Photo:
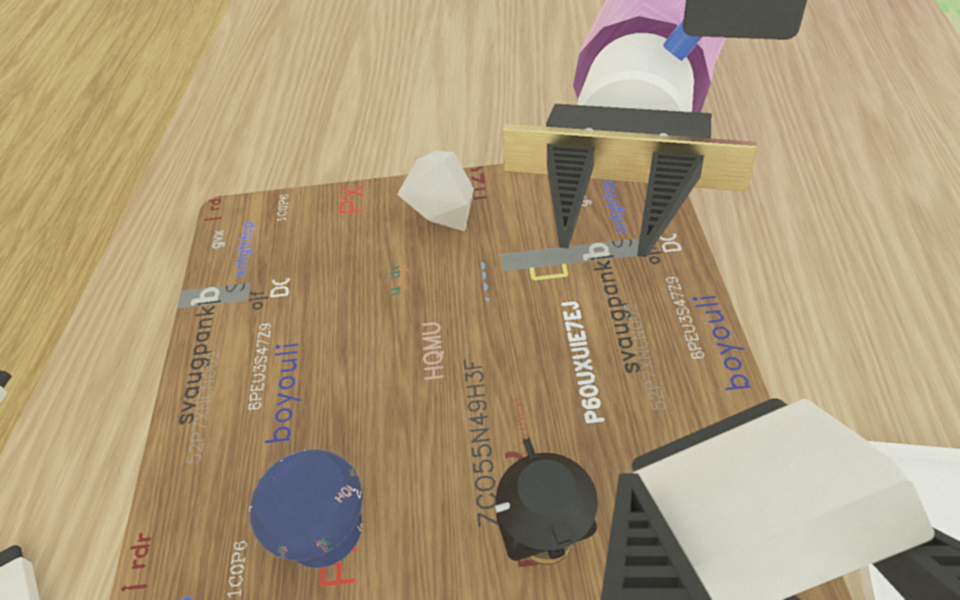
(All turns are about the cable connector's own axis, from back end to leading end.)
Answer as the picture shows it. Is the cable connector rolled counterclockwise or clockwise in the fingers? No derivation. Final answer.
Counterclockwise
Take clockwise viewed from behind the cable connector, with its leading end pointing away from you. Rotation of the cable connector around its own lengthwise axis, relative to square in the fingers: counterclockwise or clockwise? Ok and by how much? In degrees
Counterclockwise, 26°
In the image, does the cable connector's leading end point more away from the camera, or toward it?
Away
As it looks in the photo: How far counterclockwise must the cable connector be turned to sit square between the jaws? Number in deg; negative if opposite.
-26
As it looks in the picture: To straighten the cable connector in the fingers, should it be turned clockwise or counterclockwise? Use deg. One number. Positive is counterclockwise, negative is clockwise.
-26
